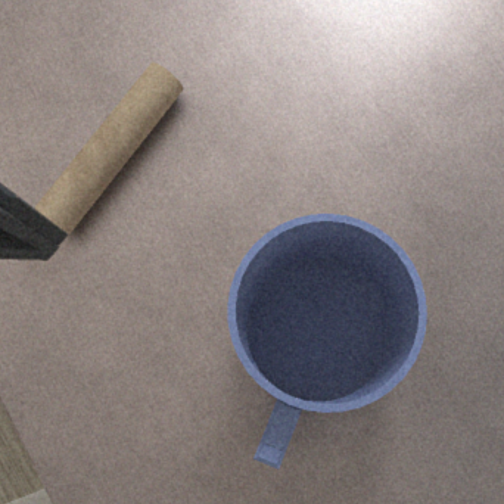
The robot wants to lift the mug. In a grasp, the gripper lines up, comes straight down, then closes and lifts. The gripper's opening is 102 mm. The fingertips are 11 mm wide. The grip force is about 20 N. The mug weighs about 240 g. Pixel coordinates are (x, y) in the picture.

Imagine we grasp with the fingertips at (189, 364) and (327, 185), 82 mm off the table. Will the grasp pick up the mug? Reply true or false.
false
